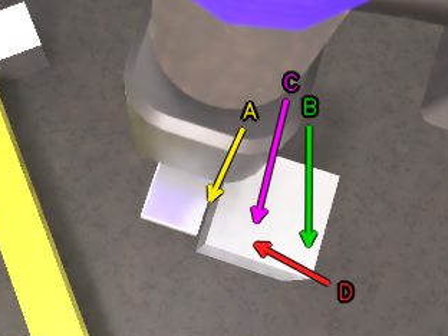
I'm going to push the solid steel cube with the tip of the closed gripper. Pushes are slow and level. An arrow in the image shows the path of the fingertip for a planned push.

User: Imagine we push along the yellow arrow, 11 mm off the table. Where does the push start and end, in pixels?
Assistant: From (242, 129) to (210, 199)

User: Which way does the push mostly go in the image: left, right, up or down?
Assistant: down

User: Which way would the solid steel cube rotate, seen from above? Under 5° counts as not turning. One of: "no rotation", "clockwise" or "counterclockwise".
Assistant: counterclockwise
